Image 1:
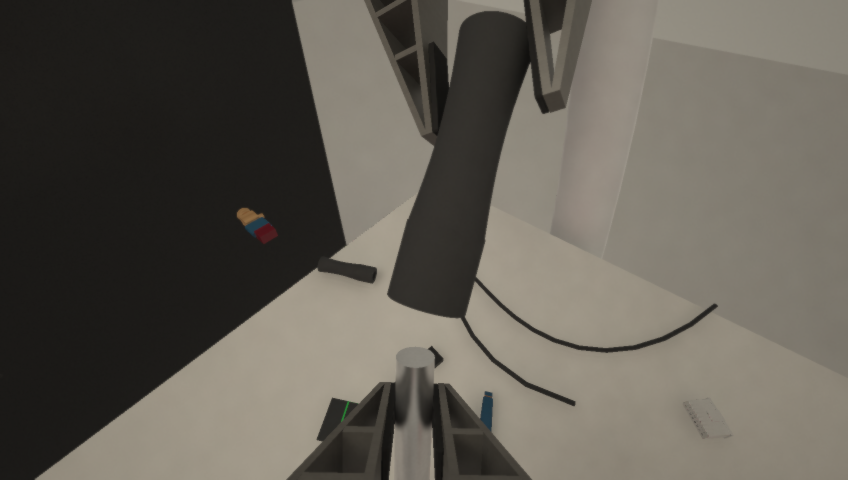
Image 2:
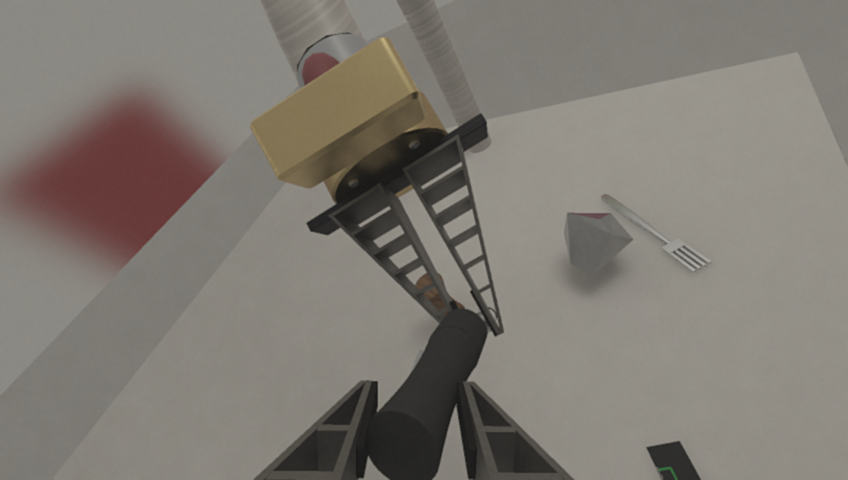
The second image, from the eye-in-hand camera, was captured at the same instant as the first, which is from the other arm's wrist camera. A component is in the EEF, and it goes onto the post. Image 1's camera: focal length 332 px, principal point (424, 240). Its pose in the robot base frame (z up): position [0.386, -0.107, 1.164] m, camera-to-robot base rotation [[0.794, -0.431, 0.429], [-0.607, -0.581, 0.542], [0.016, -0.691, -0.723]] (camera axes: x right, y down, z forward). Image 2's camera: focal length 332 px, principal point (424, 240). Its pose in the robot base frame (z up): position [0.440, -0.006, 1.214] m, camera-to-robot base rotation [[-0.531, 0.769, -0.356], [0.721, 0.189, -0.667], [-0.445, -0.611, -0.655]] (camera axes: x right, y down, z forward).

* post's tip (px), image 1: (415, 356)
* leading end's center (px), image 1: (425, 304)
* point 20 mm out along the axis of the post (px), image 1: (417, 278)
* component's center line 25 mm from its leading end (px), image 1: (454, 197)
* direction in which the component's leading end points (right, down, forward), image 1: [-0.26, 0.97, -0.02]
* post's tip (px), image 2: (476, 332)
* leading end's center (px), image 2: (463, 330)
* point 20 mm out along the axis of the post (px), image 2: (471, 338)
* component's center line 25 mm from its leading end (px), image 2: (446, 362)
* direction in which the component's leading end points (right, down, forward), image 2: [0.33, -0.16, 0.93]
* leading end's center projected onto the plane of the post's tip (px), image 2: (468, 326)
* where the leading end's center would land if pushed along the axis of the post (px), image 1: (423, 365)
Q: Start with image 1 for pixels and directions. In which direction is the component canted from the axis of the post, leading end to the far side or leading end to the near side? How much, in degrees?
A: 12 degrees to the near side
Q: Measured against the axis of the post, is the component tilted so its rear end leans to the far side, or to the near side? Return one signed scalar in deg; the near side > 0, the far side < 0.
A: -12
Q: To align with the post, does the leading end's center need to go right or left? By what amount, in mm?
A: 2 mm left
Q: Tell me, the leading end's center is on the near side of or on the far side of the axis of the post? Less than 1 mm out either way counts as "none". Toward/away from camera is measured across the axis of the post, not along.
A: near side
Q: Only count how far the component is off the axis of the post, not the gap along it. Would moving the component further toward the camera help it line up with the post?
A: No
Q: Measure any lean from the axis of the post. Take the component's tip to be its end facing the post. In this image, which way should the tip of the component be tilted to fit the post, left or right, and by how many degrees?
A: Right, 13 degrees
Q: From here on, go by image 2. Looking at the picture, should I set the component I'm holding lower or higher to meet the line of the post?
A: lower
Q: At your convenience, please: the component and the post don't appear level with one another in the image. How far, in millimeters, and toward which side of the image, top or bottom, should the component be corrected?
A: Toward the bottom, 2 mm
